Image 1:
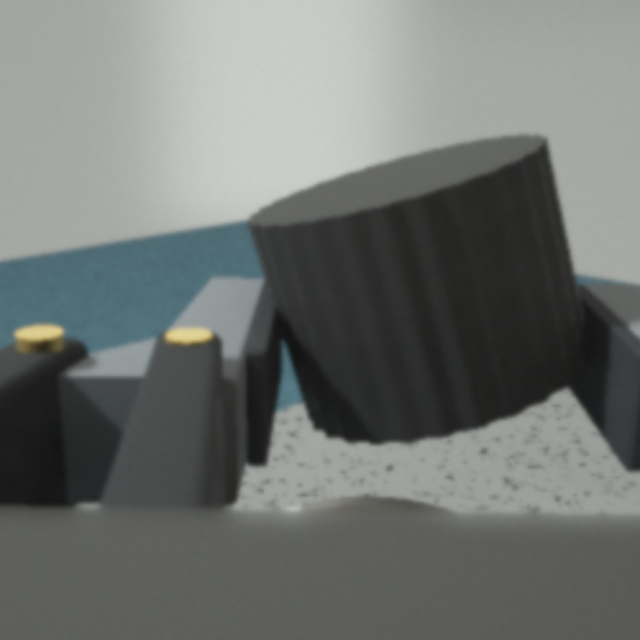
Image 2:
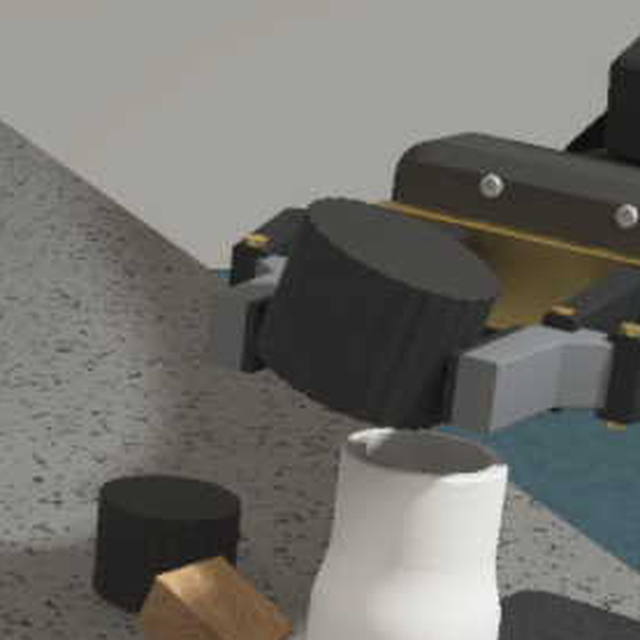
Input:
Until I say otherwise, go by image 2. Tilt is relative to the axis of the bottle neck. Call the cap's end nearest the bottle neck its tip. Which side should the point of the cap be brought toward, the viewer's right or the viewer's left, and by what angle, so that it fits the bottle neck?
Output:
The viewer's right, 15°
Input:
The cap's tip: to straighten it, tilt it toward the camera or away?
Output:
Toward, by 7°.
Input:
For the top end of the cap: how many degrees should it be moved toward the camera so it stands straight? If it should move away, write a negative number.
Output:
-7°
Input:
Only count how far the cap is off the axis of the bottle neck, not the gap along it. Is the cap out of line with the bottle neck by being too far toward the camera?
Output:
Yes
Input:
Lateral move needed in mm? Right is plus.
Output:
17 mm
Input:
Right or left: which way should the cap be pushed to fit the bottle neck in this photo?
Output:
It should be pushed to the right.
